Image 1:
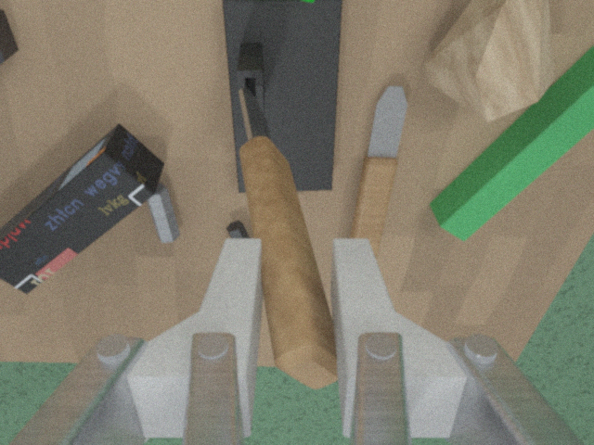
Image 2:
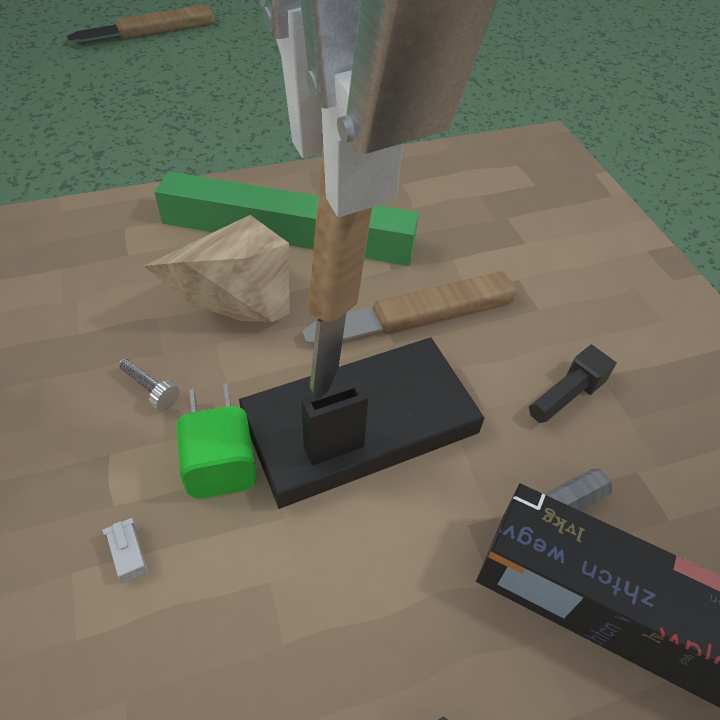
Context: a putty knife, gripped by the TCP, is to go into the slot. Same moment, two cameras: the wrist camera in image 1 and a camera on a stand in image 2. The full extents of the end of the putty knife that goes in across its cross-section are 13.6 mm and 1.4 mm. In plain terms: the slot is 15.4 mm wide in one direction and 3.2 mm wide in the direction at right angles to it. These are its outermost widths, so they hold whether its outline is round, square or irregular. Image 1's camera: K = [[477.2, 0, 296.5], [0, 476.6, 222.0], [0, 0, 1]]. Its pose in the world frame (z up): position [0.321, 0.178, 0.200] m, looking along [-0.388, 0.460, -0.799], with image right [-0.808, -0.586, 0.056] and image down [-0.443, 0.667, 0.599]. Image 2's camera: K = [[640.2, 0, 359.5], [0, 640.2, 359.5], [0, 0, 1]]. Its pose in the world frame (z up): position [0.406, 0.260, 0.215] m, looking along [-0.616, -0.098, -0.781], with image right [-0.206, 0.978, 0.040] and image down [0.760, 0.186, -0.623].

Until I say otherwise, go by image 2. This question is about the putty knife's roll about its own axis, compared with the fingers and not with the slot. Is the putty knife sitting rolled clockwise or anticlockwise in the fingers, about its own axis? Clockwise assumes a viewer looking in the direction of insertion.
Anticlockwise
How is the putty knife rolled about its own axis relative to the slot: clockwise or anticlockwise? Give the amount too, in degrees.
Anticlockwise, 32 degrees
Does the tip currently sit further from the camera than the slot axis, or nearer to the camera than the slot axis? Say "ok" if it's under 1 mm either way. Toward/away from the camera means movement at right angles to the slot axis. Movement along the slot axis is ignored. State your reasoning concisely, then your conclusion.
Image 2: tip at (322, 395), slot at (334, 398)
Image 1: tip at (249, 92), slot at (251, 100)
Let g be the gap along the axis, d the offset away from image 2's camera, and s the offset to the right in image 2
s ≈ -4.0 mm
In image 2 it looks 1.0 mm out along the axis: 0.57 g + 0.82 d + 0.01 s = 1.0
In image 1 it looks -0.6 mm across the axis (right is positive): 0.96 d - 0.28 s = -0.6
Solving: g = 4.4 mm, d = -1.8 mm
Final answer: Nearer
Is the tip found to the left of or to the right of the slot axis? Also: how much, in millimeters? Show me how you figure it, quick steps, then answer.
Tip at (322, 395), slot at (334, 398)
Gap along the axis ≈ 4.5 mm
Pushed straight in, it lands at (322, 402)
Its miss has a component of 12.4 px to the left
Scale that way ≈ 3.07 px/mm
Offset = 12.4 / 3.07 = 4.0 mm
Final answer: Left, 4.0 mm
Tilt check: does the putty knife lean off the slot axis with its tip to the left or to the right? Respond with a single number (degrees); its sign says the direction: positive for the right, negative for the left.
-5
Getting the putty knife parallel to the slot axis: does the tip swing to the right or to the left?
Right
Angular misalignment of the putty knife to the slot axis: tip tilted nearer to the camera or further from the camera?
Nearer
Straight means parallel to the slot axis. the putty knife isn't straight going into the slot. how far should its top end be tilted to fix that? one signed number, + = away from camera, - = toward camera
-10°
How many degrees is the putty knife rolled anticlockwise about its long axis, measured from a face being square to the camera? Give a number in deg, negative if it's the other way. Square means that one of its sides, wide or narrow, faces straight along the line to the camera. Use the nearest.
-31
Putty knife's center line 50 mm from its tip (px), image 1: (272, 193)
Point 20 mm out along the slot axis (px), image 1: (249, 125)
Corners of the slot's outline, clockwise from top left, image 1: (245, 78), (254, 78), (257, 120), (247, 121)
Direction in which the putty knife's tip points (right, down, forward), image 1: [-0.18, -0.70, 0.69]
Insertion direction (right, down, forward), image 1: [-0.06, -0.60, 0.80]
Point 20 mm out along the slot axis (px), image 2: (335, 360)
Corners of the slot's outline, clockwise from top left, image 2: (311, 402), (354, 387), (358, 394), (314, 409)
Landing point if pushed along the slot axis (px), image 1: (250, 87)
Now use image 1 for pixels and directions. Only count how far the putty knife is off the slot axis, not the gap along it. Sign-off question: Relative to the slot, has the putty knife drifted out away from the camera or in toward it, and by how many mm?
In toward the camera, 4.4 mm
